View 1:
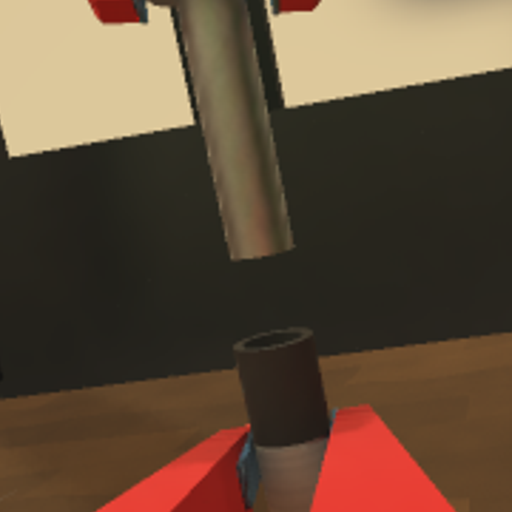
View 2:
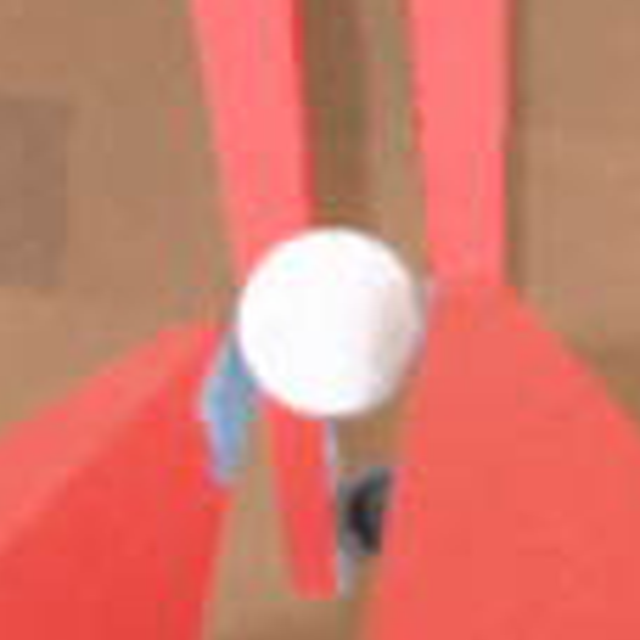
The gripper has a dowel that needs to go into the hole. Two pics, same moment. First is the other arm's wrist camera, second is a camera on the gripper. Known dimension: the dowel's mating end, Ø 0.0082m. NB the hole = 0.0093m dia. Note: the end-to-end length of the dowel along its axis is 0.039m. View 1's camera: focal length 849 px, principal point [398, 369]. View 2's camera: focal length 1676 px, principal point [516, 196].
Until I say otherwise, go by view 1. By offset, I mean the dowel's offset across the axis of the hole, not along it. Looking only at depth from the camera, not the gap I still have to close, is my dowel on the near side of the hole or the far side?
It's on the near side.
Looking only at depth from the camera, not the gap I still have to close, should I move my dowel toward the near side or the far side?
Toward the far side.
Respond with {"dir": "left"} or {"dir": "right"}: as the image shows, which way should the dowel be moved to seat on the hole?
{"dir": "left"}
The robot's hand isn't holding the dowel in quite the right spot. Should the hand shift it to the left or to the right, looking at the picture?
It should shift it to the left.
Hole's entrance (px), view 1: [273, 339]
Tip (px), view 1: [262, 252]
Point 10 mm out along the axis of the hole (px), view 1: [259, 274]
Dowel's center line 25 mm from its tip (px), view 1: [219, 45]
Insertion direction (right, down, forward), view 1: [0.16, 0.95, 0.26]
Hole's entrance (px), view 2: [389, 515]
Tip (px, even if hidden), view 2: [347, 355]
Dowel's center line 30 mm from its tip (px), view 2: [334, 331]
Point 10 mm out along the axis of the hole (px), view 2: [388, 518]
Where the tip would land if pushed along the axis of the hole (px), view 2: [351, 364]
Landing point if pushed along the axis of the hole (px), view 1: [285, 363]
